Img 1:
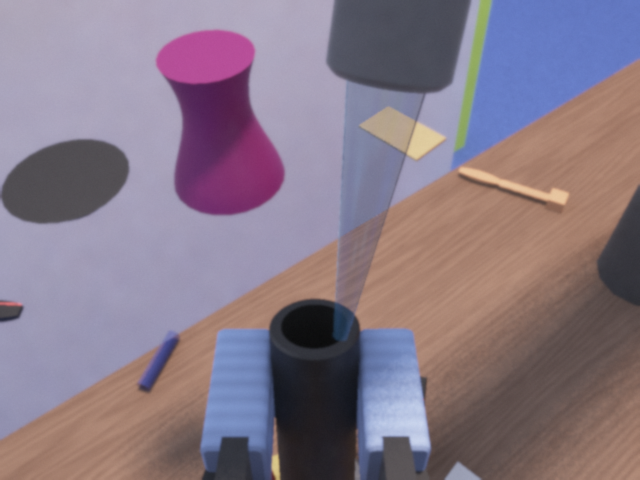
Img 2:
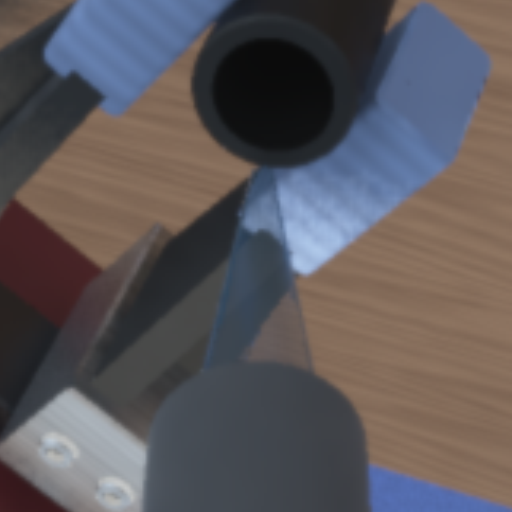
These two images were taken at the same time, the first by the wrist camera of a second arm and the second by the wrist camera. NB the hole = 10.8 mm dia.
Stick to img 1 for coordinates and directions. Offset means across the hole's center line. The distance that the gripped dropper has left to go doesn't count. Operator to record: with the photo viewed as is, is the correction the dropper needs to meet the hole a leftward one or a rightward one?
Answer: Leftward
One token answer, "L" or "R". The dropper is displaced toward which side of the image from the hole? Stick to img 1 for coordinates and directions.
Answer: R
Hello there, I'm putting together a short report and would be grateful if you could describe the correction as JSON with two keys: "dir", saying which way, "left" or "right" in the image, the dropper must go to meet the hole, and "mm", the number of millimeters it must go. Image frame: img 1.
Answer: {"dir": "left", "mm": 4}
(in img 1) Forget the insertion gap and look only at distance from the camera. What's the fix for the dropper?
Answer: Move it away from the camera.
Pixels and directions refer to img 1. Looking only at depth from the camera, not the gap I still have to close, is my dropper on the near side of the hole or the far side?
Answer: It's on the near side.
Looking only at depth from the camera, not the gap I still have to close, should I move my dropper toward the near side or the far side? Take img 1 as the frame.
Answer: Toward the far side.
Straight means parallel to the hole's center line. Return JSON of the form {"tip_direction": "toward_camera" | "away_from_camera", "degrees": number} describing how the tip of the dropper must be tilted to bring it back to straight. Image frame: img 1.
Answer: {"tip_direction": "away_from_camera", "degrees": 7}
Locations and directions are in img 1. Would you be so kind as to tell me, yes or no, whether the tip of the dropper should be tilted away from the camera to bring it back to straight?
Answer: Yes
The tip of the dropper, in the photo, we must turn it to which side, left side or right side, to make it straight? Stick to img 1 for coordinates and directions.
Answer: right
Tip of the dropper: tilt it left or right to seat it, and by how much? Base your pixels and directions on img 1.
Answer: Right by 8°
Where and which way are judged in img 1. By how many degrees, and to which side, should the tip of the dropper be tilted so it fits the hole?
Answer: 8° to the right
